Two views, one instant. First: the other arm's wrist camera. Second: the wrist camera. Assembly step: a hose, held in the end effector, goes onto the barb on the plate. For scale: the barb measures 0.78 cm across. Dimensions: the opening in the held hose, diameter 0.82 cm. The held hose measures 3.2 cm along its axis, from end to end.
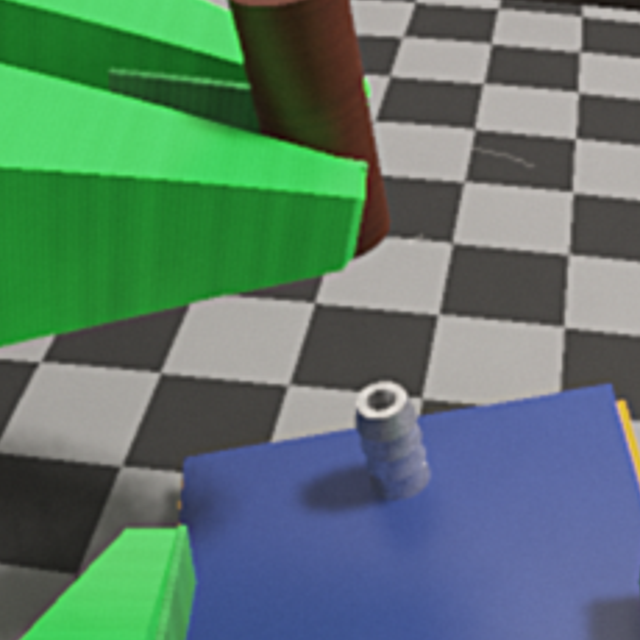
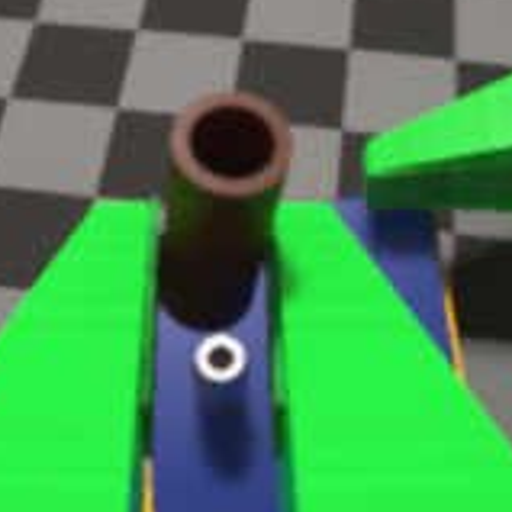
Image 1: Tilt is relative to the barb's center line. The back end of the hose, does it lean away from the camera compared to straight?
No
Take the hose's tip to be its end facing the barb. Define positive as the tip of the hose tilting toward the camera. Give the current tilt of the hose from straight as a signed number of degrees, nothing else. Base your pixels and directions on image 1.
-5.0
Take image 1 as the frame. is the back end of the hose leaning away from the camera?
no
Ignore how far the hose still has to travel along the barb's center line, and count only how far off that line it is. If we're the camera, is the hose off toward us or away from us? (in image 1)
away from us
